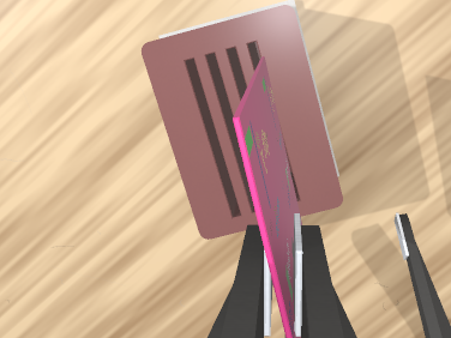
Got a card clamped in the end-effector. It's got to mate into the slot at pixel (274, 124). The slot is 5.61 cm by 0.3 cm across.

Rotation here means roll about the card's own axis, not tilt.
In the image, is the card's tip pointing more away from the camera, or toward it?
Away
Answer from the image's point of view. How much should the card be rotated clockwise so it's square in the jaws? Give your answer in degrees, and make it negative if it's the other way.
12.8
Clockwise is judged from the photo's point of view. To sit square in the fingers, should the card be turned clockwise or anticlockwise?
Clockwise
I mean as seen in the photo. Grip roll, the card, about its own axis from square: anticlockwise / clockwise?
Anticlockwise
